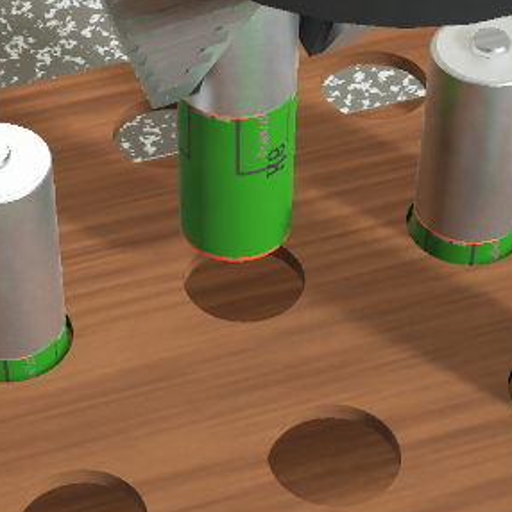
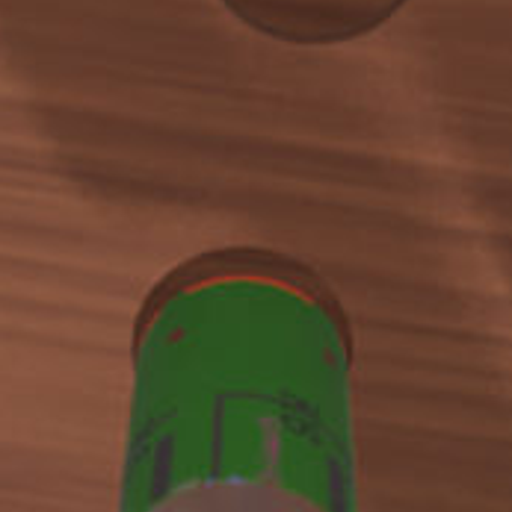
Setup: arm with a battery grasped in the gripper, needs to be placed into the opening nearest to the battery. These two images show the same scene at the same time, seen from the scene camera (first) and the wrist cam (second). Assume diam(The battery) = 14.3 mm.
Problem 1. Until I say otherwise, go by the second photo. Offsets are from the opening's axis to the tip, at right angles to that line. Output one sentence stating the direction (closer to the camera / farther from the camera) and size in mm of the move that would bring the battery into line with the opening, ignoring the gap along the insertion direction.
Move it 3 mm farther from the camera.
